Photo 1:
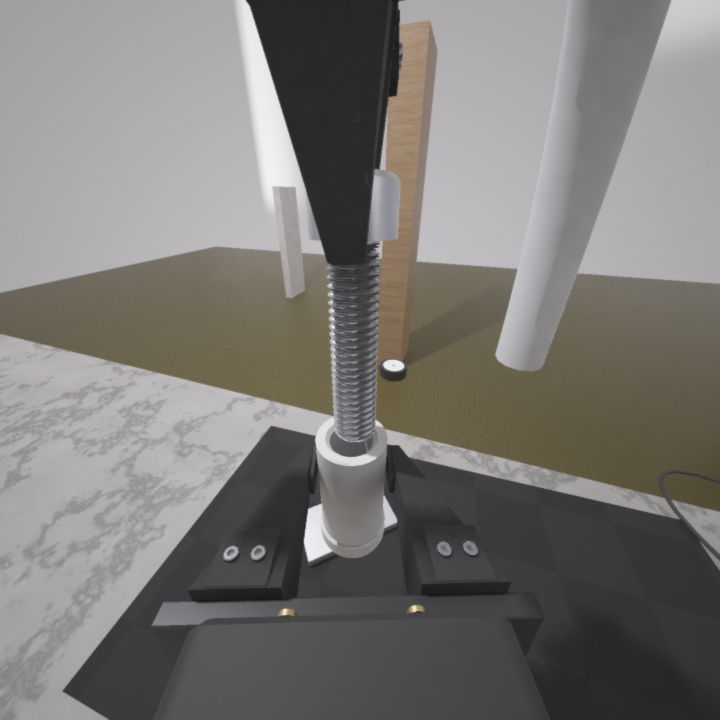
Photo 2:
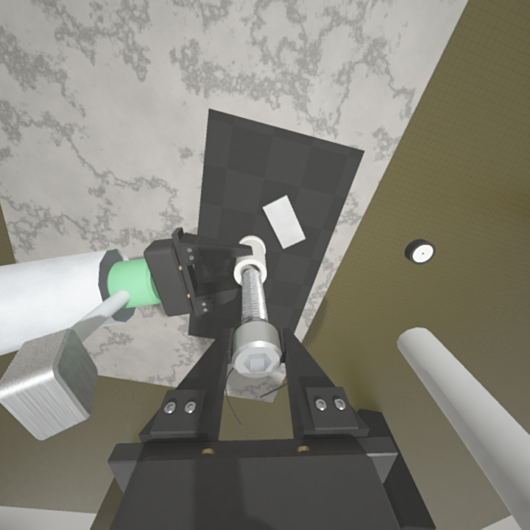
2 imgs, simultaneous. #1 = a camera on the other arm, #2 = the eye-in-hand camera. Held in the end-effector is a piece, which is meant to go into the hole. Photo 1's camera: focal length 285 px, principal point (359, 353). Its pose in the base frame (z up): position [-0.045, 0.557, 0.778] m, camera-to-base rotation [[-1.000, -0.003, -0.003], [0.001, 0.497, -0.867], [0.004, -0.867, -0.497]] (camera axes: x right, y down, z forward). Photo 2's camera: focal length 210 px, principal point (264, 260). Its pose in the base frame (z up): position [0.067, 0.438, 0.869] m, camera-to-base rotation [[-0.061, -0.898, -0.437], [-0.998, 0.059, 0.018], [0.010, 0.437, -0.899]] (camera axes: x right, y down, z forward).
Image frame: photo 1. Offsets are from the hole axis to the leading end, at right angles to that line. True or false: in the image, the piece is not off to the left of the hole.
True

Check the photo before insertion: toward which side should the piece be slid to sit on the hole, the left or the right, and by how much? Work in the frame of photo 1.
The left, 1.7 mm

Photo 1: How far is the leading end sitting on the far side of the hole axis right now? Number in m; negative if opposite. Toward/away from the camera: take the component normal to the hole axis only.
0.0014

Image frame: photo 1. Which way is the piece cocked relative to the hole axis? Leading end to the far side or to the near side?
near side

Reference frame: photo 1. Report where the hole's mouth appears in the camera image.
(351, 436)

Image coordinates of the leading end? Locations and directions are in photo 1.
(355, 428)

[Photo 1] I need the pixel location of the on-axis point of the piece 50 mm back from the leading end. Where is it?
(354, 330)

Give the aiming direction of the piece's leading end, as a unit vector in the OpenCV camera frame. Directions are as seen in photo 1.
[0.00, 0.90, 0.43]

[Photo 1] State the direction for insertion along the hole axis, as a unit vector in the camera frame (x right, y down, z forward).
[0.00, 0.88, 0.47]

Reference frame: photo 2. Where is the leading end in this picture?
(251, 277)

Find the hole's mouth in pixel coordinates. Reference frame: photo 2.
(250, 274)

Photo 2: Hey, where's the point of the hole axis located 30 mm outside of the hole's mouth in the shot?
(249, 289)

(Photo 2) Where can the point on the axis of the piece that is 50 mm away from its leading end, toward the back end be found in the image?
(253, 307)

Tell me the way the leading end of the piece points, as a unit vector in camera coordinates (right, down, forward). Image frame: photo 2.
[-0.09, -0.43, 0.90]

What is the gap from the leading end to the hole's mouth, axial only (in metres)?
0.0036 m

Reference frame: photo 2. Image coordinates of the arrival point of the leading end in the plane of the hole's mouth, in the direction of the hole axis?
(251, 275)

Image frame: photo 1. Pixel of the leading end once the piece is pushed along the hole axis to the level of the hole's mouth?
(355, 434)
